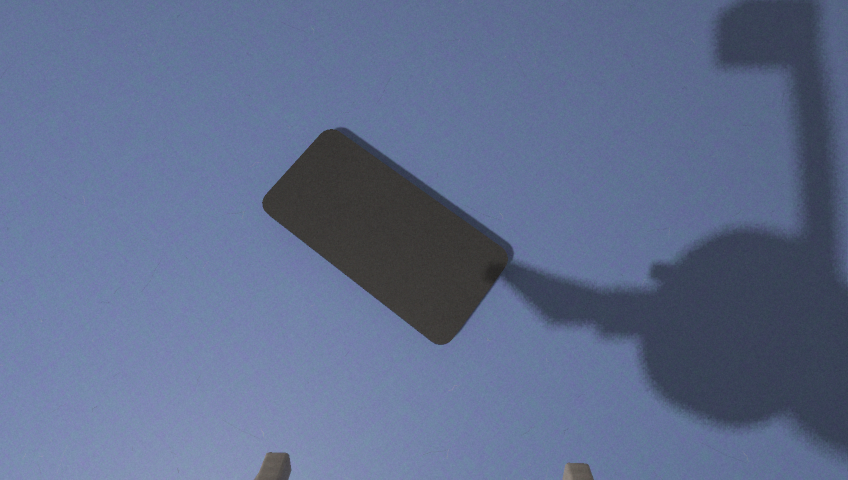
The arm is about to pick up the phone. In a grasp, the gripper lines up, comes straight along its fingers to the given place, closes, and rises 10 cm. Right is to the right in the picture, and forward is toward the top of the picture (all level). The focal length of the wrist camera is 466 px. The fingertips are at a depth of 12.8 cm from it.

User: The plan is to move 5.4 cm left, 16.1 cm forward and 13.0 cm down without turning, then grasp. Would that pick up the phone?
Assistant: No
